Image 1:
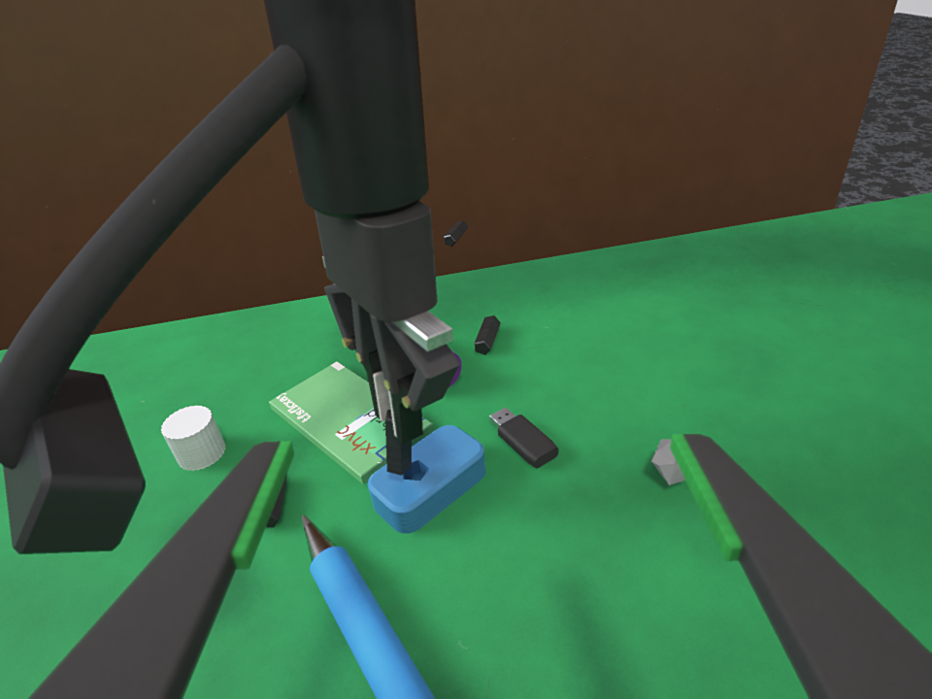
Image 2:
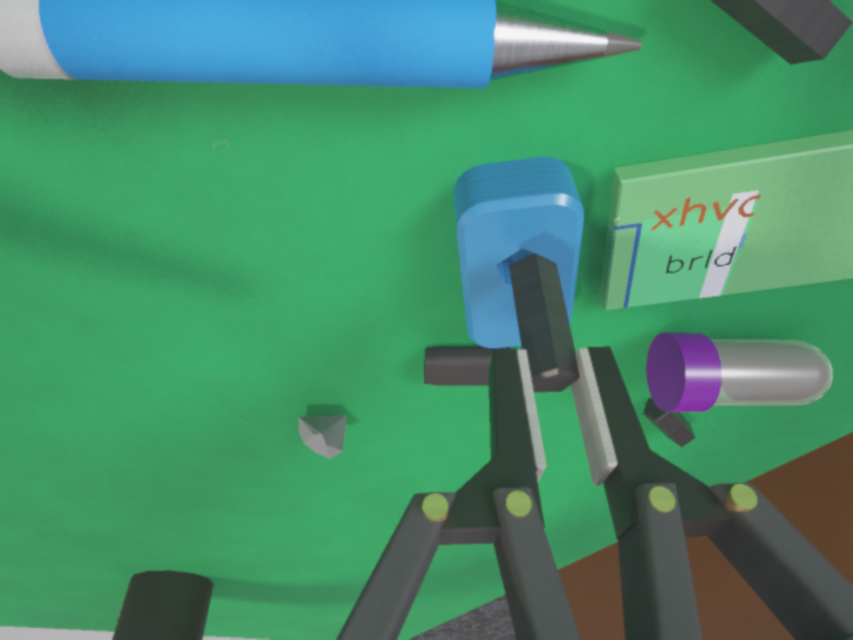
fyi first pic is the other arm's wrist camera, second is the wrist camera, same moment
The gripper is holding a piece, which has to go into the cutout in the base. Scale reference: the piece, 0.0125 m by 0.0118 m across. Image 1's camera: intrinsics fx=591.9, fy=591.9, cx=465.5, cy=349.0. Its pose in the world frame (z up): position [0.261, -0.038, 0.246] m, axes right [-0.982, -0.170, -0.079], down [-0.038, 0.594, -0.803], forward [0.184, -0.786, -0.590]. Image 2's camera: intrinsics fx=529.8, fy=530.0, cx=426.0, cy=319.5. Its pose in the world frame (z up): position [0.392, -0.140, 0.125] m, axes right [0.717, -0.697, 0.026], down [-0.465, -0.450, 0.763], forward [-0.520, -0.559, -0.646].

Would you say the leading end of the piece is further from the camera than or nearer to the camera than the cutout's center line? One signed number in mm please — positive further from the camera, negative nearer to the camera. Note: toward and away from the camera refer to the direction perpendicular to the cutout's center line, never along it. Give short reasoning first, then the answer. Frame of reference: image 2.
Image 2: tip at [530, 266], cutout at [522, 268]
Image 1: tip at [398, 468], cutout at [414, 470]
Let g be the gap along the axis, d the offset away from image 2's camera, and s the offset to the right in image 2
s ≈ 2.3 mm
In image 2 it looks 0.0 mm out along the axis: 0.71 g + 0.7 d - 0.01 s = 0.0
In image 1 it looks -7.7 mm across the axis (right is positive): 0.76 d - 0.65 s = -7.7
Solving: g = 8.1 mm, d = -8.2 mm
Answer: -8.2
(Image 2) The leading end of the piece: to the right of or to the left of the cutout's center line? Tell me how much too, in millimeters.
right, 2.3 mm
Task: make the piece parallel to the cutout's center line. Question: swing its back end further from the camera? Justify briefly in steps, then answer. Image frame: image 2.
Tip at [530, 266]
30 mm back along its center line: [549, 370]
If it were straight, that would be at [551, 359]
The difference has a component of 11.7 px further from the camera
At about 2.48 px/mm, that's 11.7 / 2.48 = 4.7 mm
Its back end leans asin(4.7 / 30) = 9° that way, so its tip points nearer to the camera
Answer: no
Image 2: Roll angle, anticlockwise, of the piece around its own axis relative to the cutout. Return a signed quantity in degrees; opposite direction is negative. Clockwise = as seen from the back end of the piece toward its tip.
-8
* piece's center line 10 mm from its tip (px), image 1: [398, 452]
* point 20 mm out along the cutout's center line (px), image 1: [409, 443]
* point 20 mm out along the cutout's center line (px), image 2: [533, 322]
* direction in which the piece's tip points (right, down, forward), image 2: [-0.04, -0.85, 0.52]
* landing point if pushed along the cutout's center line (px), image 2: [526, 245]
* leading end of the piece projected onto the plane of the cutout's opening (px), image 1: [400, 479]
